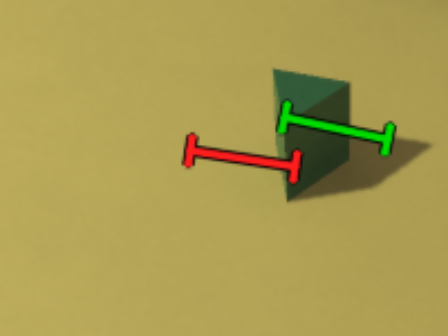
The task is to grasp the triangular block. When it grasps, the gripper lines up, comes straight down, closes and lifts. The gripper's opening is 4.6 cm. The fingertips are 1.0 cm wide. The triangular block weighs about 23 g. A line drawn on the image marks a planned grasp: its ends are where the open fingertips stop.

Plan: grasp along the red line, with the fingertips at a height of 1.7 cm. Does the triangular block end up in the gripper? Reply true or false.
false
